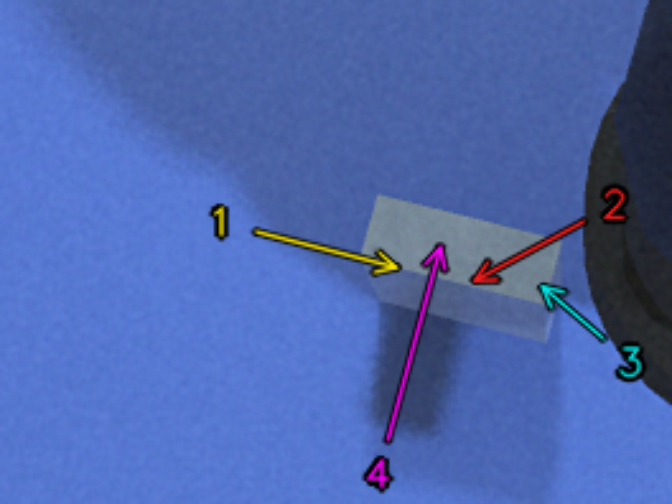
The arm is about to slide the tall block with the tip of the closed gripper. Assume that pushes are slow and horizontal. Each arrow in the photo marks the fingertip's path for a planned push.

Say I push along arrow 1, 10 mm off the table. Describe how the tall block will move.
It slides along with almost no turn.
